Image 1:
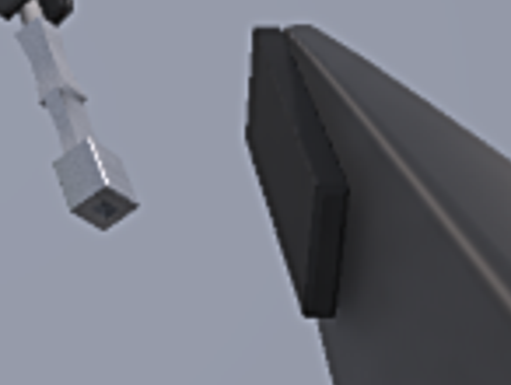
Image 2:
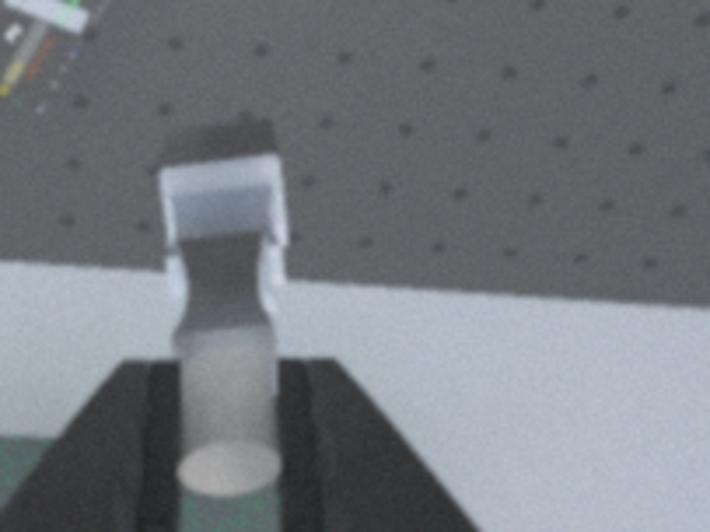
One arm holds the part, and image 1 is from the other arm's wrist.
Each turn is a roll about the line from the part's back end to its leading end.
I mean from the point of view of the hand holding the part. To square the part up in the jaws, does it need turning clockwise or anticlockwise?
Clockwise
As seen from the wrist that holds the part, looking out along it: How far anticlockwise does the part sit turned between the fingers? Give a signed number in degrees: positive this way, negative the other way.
6
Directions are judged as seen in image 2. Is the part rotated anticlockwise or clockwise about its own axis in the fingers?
Anticlockwise
